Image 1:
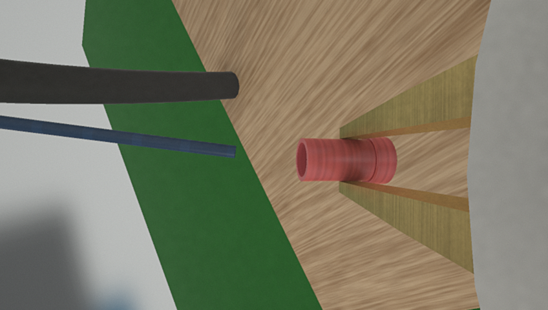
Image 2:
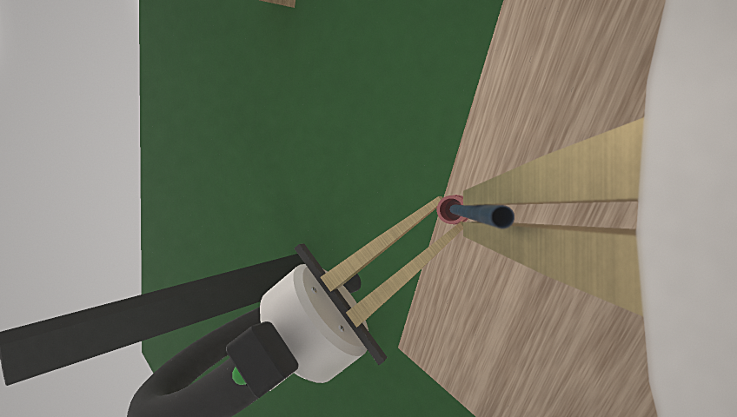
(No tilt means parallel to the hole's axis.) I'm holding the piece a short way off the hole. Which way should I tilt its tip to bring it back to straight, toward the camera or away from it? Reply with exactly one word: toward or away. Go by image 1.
away
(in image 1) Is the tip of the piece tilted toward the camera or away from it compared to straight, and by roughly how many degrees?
Toward the camera, 7.2°
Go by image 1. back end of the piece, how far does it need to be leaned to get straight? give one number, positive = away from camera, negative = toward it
-7.2°
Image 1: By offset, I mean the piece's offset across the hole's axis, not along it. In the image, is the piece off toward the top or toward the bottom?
Top
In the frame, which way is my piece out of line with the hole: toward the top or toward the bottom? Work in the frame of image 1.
top
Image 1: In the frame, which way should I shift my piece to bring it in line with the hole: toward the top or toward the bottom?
bottom
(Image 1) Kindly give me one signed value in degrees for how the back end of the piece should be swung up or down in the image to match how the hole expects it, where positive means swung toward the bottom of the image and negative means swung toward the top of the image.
+6.6°
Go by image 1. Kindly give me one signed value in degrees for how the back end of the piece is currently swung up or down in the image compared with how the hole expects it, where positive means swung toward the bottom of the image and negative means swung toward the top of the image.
-6.6°
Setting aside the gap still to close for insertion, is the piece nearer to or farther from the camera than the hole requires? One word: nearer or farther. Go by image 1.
farther
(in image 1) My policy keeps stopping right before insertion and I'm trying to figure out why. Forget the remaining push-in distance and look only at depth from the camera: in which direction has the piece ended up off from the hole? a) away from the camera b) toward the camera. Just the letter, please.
a
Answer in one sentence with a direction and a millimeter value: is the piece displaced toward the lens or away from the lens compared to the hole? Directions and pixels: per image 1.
It is displaced 4 mm away from the lens.
